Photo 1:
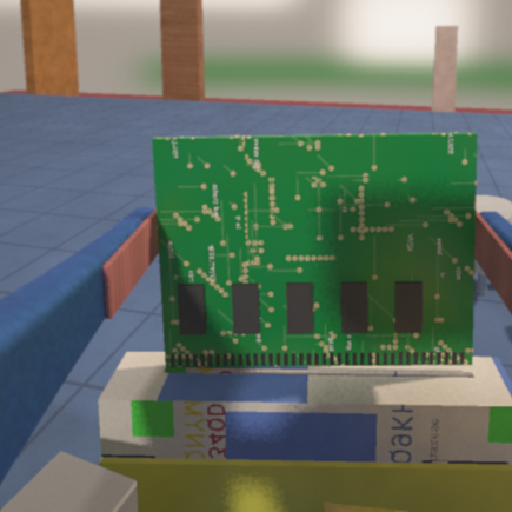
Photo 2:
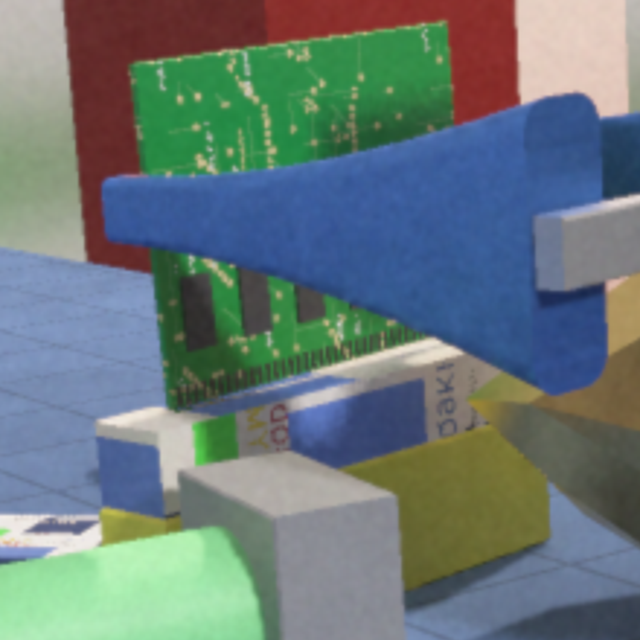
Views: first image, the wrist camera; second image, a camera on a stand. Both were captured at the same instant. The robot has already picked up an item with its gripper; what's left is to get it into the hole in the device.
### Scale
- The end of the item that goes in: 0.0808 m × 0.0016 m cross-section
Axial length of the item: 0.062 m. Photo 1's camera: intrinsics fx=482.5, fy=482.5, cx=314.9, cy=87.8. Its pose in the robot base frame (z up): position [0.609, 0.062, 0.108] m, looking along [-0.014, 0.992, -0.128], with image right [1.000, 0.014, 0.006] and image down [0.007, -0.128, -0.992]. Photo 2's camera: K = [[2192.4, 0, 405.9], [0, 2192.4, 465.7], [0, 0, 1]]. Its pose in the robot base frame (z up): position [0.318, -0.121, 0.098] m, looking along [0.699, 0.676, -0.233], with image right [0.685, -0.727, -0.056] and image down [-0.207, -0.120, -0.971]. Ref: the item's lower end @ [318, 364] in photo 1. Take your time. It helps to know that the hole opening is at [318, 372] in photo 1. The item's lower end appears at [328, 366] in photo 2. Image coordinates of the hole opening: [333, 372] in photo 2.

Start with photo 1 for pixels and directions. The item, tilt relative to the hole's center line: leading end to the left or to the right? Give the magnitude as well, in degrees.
1 deg right
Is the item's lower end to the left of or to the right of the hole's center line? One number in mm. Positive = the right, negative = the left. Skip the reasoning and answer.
0.0
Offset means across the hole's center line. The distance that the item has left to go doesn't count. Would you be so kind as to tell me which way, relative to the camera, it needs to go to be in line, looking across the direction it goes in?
Toward the camera
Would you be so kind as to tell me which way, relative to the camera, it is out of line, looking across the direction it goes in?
Away from the camera
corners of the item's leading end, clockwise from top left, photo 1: [174, 363], [463, 361], [465, 365], [172, 368]
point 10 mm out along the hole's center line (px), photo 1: [318, 337]
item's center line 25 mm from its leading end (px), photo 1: [316, 275]
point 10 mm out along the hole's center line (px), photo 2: [330, 321]
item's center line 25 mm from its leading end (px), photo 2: [316, 237]
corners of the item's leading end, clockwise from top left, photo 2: [174, 407], [458, 328], [463, 328], [180, 408]
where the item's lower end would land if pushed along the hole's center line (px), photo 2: [328, 371]
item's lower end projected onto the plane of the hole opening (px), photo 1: [318, 368]
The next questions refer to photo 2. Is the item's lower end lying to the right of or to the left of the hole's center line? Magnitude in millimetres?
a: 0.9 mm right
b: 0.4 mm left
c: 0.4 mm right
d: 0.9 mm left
d
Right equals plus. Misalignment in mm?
-0.9 mm
